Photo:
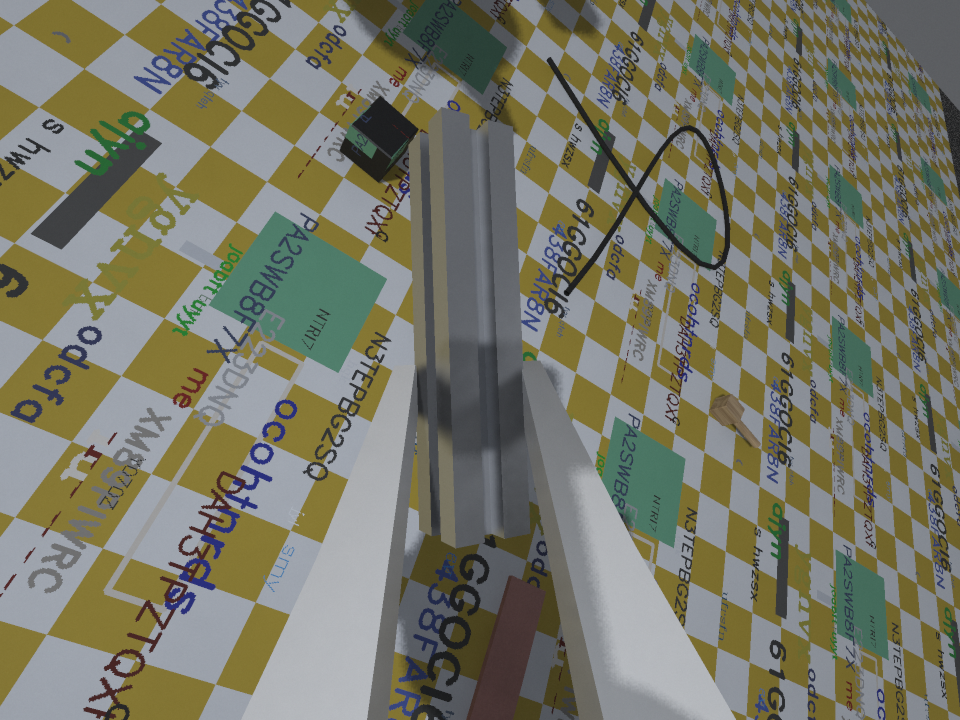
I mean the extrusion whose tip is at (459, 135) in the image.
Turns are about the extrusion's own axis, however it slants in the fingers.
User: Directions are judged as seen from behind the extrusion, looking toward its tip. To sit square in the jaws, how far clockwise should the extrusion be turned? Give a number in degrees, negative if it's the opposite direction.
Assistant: -28.4
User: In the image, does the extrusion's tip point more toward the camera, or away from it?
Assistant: Away
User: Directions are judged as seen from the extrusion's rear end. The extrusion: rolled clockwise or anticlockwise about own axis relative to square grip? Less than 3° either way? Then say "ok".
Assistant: Clockwise
